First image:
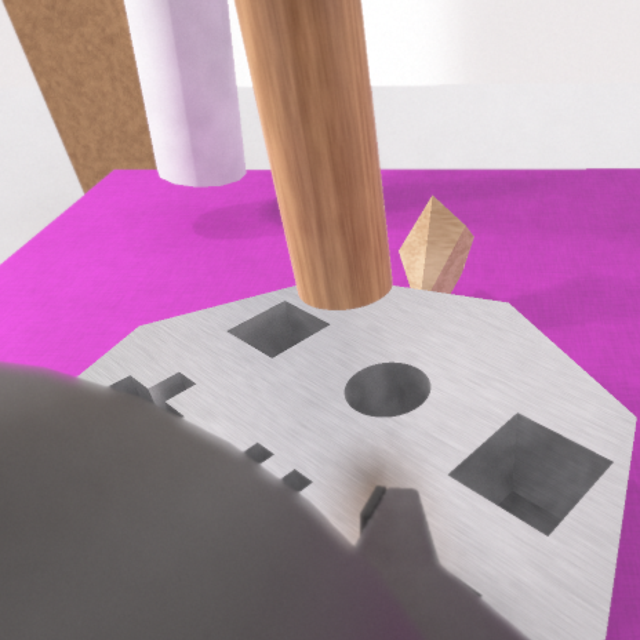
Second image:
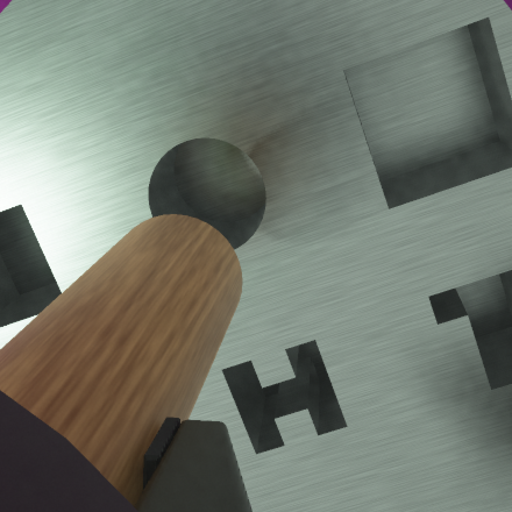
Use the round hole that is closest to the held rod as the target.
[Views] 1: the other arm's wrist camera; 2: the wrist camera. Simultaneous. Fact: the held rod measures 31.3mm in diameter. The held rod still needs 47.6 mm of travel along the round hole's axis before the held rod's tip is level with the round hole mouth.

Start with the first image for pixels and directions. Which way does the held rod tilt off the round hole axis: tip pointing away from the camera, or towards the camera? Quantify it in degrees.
towards, 2°
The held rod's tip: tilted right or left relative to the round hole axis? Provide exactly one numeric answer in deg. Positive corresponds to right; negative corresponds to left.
+1
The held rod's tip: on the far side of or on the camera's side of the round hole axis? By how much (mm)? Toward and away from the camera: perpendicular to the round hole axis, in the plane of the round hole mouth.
camera's side, 2 mm
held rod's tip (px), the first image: (345, 286)
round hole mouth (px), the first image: (387, 388)
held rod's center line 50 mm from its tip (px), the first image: (319, 125)
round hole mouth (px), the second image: (207, 197)
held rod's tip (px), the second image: (176, 279)
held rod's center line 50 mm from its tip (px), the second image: (122, 355)
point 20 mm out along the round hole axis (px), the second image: (196, 212)
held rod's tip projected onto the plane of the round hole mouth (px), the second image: (204, 232)
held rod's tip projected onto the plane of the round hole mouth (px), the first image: (362, 395)
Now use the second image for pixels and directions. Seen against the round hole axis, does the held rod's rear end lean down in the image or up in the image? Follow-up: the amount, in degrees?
0°
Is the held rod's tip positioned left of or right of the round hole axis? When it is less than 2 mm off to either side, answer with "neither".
neither
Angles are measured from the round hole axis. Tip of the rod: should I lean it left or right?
Left.
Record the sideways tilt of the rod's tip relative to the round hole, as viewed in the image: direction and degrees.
Right, 2°
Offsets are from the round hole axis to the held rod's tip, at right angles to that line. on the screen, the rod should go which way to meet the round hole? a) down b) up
b
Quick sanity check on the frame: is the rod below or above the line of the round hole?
Below
